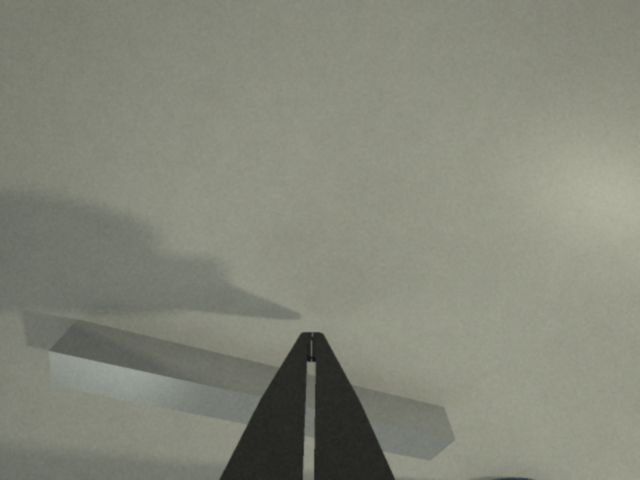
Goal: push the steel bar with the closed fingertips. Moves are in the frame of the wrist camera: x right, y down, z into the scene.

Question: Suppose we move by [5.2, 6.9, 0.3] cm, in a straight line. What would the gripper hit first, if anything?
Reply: Nothing

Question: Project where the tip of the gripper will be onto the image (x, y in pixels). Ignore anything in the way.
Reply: [413, 468]
